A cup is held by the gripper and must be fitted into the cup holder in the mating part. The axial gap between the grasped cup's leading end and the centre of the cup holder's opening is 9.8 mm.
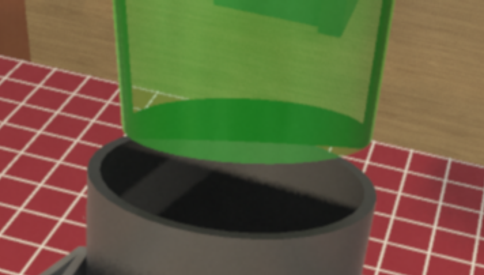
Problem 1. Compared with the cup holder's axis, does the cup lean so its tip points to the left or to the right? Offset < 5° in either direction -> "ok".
ok
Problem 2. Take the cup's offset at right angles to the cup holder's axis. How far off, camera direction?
1.5 mm too close to the camera.
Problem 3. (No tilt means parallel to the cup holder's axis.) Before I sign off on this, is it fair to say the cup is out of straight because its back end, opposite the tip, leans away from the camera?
Yes
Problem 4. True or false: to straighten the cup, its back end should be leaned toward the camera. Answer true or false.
true
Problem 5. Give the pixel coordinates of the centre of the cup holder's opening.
(233, 175)
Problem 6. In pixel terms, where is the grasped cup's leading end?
(247, 128)
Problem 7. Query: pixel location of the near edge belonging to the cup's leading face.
(244, 163)
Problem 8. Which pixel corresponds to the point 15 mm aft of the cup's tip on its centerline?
(251, 43)
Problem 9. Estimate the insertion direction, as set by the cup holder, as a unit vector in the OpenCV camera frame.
[-0.10, 0.85, 0.52]
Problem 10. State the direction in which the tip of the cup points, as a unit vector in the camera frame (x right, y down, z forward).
[-0.04, 0.89, 0.45]
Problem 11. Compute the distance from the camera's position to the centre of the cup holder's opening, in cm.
16.6 cm
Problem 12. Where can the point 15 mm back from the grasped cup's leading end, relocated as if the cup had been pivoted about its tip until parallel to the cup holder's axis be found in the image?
(256, 45)
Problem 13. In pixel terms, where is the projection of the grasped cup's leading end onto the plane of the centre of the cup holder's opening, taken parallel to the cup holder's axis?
(242, 179)
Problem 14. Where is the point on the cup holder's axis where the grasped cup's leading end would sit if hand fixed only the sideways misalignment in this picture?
(238, 125)
